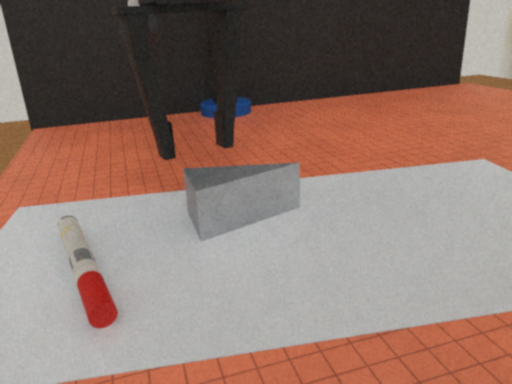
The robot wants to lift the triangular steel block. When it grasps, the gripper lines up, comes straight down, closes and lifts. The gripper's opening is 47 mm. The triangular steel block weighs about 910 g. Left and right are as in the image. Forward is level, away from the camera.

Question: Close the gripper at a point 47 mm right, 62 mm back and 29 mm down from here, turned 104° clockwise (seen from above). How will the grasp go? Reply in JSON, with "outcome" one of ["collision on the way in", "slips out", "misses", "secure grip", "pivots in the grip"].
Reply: {"outcome": "collision on the way in"}
